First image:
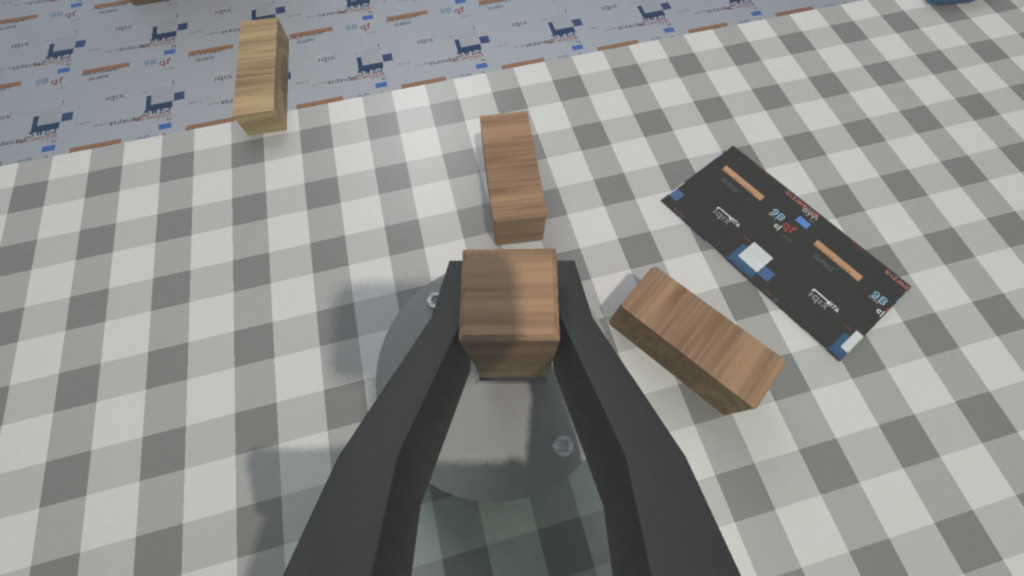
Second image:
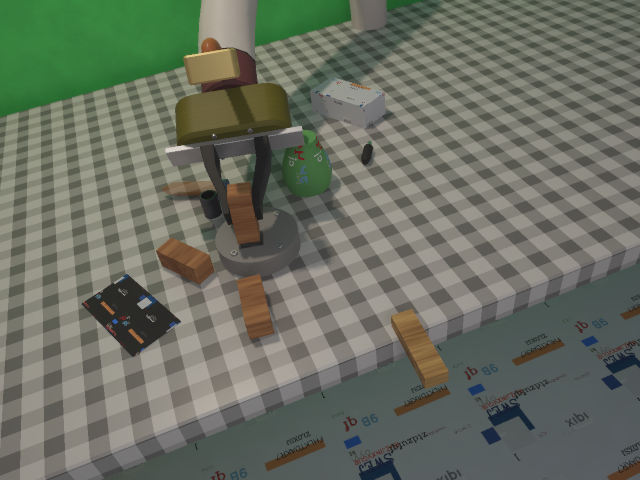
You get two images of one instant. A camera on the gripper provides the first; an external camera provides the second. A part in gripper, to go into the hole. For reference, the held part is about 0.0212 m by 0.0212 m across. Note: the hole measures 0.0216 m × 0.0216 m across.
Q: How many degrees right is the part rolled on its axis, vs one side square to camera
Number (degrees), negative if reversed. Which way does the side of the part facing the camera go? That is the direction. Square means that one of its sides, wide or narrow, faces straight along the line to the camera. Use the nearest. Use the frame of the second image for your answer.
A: -7

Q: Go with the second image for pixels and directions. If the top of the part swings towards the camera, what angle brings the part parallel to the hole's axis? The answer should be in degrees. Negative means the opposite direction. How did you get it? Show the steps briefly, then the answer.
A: If it were straight, the part would be seen about 51° from end-on
It's seen about 53° from end-on
Its top leans 53 - 51 = 2° away from the camera, so its tip points towards the camera
Answer: +2

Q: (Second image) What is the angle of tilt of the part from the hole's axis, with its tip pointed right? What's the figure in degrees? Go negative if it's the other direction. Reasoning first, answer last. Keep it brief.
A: Tip at (248, 236)
50 mm back along its center line: (239, 193)
If it were straight, that would be at (237, 194)
The difference has a component of 2.1 px right
At about 1.12 px/mm, that's 2.1 / 1.12 = 1.9 mm
Its top leans asin(1.9 / 50) = 2° that way, so its tip points left
Answer: -2

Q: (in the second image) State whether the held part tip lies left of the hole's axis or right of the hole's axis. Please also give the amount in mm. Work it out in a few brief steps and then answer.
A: Tip at (248, 236), hole at (251, 238)
Gap along the axis ≈ 3.6 mm
Pushed straight in, it lands at (249, 239)
Its miss has a component of 1.6 px left
Scale that way ≈ 1.05 px/mm
Offset = 1.6 / 1.05 = 1.5 mm
Answer: Left, 1.5 mm
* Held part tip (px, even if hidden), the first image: (515, 345)
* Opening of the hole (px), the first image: (510, 348)
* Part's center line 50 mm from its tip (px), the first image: (509, 298)
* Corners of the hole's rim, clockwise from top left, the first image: (480, 319), (541, 319), (542, 380), (478, 380)
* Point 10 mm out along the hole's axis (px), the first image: (510, 341)
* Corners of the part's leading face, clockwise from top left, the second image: (239, 231), (258, 229), (259, 241), (239, 244)
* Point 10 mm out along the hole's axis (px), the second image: (249, 231)
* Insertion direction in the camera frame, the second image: [0.13, 0.74, 0.67]
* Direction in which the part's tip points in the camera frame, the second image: [0.10, 0.77, 0.63]
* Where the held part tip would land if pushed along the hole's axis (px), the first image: (515, 348)

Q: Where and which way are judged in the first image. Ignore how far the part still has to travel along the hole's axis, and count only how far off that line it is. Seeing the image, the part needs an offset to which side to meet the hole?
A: The left

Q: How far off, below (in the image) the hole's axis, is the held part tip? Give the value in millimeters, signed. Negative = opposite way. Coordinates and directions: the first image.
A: -0.1
